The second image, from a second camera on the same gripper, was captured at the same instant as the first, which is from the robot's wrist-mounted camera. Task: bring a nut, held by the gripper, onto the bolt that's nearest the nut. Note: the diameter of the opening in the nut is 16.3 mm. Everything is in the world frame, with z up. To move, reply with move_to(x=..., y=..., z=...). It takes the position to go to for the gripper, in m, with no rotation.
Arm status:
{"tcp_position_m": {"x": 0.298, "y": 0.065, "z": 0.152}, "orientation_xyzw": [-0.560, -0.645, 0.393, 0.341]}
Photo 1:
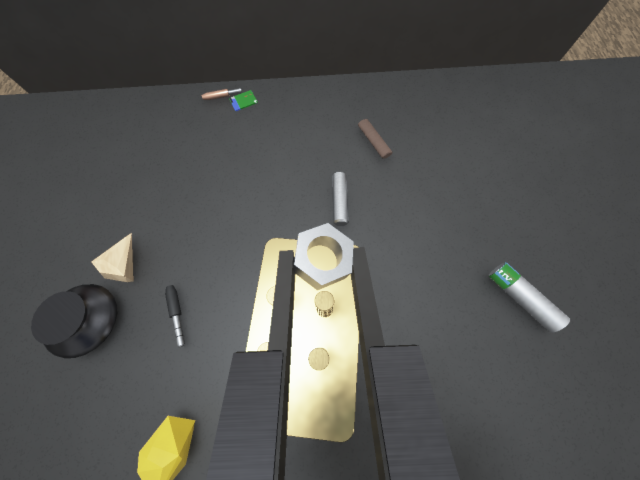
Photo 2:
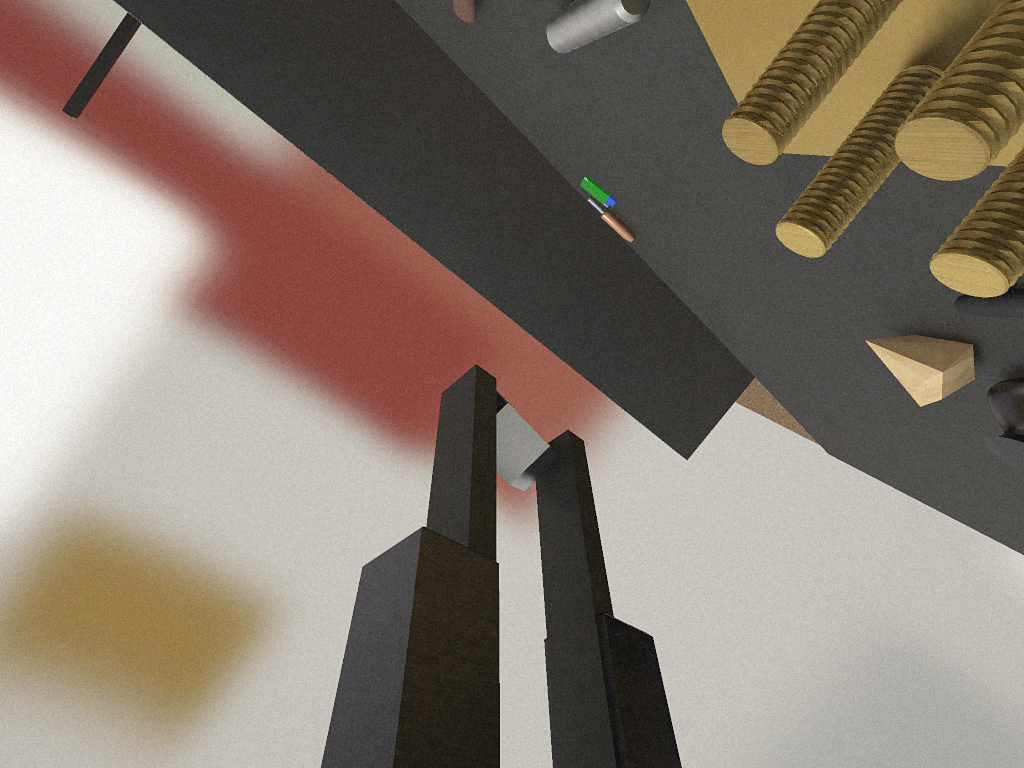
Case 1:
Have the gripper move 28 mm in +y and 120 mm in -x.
move_to(x=0.178, y=0.093, z=0.152)
